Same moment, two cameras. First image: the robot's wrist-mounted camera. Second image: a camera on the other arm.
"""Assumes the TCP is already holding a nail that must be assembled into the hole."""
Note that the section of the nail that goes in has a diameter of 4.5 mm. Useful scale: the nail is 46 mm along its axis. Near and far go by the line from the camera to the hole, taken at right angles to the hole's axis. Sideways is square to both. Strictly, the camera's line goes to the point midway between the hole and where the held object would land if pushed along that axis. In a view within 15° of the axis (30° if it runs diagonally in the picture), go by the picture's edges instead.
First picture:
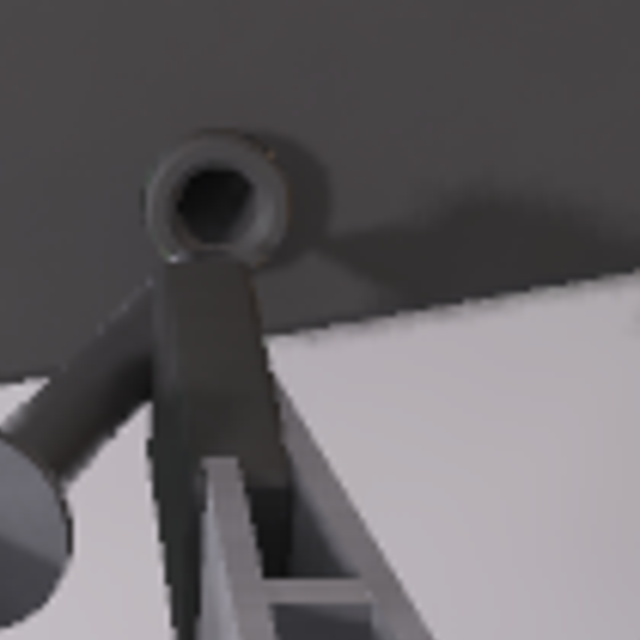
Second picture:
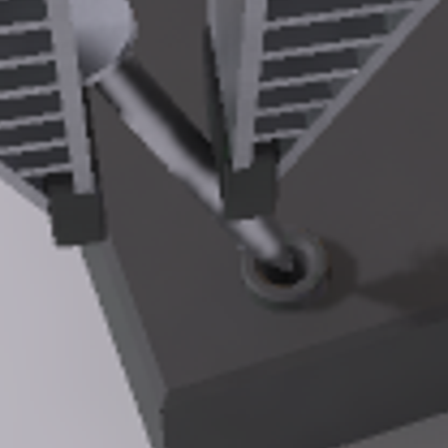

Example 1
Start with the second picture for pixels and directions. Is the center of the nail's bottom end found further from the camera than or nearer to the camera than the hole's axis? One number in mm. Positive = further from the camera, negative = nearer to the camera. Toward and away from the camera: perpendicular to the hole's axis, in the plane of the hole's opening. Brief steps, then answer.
The second picture: tip at [290, 268], hole at [285, 261]
The first picture: tip at [226, 256], hole at [219, 209]
Let g be the gap along the axis, d the offset away from the second picture's camera, and s the offset to the right in the second picture
s ≈ 0.4 mm
In the second picture it looks -0.7 mm out along the axis: 0.56 g + 0.83 d = -0.7
In the first picture it looks 2.7 mm out along the axis: 0.3 g - 0.83 d + 0.47 s = 2.7
Solving: g = 2.1 mm, d = -2.3 mm
Final answer: -2.3
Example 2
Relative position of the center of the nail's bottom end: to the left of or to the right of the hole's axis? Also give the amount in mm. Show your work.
Tip at [290, 268], hole at [285, 261]
Gap along the axis ≈ 2.1 mm
Pushed straight in, it lands at [290, 280]
Its miss has a component of 4.1 px to the right
Scale that way ≈ 9.95 px/mm
Offset = 4.1 / 9.95 = 0.4 mm
Final answer: 0.4 mm right
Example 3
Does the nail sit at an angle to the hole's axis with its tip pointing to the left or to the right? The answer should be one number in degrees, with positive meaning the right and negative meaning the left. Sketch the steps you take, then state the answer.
Tip at [290, 268]
30 mm back along its center line: [158, 120]
If it were straight, that would be at [279, 87]
The difference has a component of 123.4 px to the left
At about 10.84 px/mm, that's 123.4 / 10.84 = 11.4 mm
Its rear end leans asin(11.4 / 30) = 22° that way, so its tip points to the right
Final answer: 22
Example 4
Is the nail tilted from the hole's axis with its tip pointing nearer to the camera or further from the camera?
Further
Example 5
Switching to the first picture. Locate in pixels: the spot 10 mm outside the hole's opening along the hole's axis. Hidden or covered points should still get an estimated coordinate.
[241, 258]
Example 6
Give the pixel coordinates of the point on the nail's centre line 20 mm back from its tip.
[128, 359]
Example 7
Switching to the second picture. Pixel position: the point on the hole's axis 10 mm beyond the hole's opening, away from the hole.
[282, 204]
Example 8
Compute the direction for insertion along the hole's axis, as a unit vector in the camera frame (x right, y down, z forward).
[0.00, 0.65, 0.76]
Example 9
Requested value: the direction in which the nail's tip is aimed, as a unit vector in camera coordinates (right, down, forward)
[0.38, 0.55, 0.75]
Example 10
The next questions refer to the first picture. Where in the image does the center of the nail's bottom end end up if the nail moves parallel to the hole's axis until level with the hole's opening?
[222, 246]
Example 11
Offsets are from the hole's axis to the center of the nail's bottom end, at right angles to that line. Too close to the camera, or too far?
Too far.
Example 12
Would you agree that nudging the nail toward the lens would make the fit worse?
No
